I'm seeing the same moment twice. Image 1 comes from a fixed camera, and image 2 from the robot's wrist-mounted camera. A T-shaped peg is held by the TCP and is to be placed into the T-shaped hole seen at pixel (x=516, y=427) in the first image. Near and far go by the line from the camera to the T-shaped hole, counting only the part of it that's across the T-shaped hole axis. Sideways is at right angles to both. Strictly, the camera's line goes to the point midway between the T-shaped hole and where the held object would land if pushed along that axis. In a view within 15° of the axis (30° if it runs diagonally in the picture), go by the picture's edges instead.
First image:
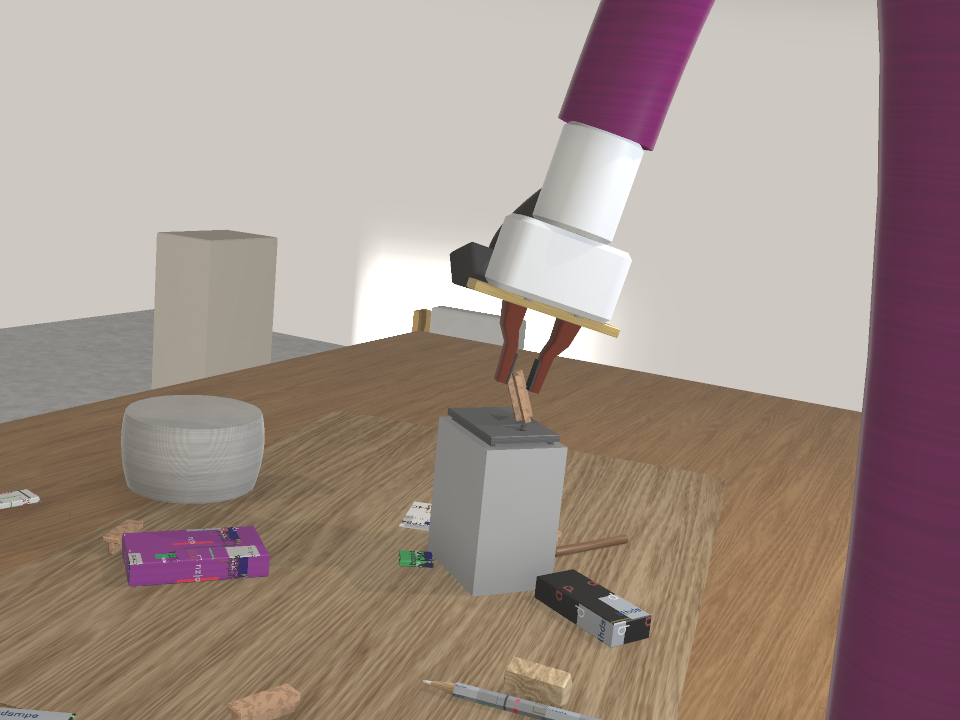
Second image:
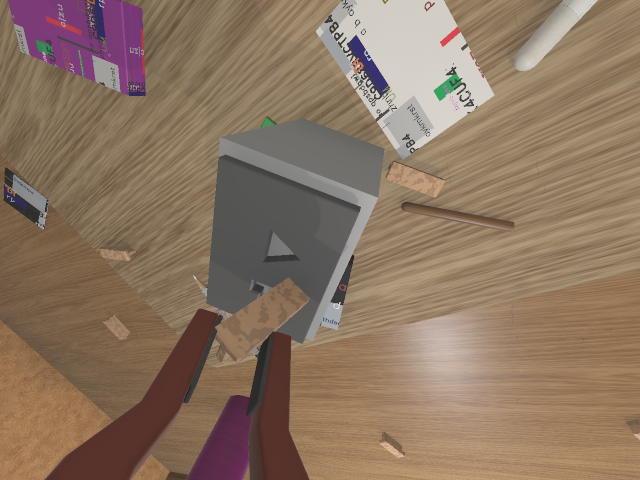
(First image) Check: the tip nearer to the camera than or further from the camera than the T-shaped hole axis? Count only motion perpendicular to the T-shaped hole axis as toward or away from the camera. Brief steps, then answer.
The first image: tip at (526, 420), T-shaped hole at (516, 427)
The second image: tip at (294, 295), T-shaped hole at (265, 298)
Let g be the gap along the axis, d the offset away from the first image's camera, and s the offset to the right in the first image
s ≈ 5.4 mm
In the first image it looks 5.1 mm out along the axis: 0.97 g + 0.26 d = 5.1
In the second image it looks -6.5 mm out along the axis: 0.75 g - 0.64 d + 0.18 s = -6.5
Solving: g = 1.6 mm, d = 13.6 mm
Final answer: Further
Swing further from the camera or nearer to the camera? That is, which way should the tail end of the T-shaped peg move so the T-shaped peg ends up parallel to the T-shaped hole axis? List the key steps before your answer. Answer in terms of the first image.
If it were straight, the T-shaped peg would be seen about 76° from end-on
It's seen about 67° from end-on
Its tail end leans 76 - 67 = 9° nearer to the camera, so its tip points further from the camera
Final answer: Further
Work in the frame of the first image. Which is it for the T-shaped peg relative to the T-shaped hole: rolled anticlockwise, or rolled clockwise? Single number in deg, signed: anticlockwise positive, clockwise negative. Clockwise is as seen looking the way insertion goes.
-10
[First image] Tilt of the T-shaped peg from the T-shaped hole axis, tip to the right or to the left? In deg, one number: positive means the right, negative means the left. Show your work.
Tip at (526, 420)
30 mm back along its center line: (516, 377)
If it were straight, that would be at (531, 374)
The difference has a component of 14.4 px to the left
At about 1.6 px/mm, that's 14.4 / 1.6 = 9.0 mm
Its tail end leans asin(9.0 / 30) = 17° that way, so its tip points to the right
Final answer: 17
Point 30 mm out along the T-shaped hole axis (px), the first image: (521, 380)
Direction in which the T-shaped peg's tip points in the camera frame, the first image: [0.22, 0.92, 0.33]
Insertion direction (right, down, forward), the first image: [-0.10, 0.98, 0.20]
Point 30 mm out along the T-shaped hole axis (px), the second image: (224, 363)
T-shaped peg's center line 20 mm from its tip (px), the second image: (256, 326)
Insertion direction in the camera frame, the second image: [0.24, -0.47, 0.85]
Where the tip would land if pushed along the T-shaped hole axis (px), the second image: (296, 292)
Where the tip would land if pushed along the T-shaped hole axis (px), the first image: (525, 423)
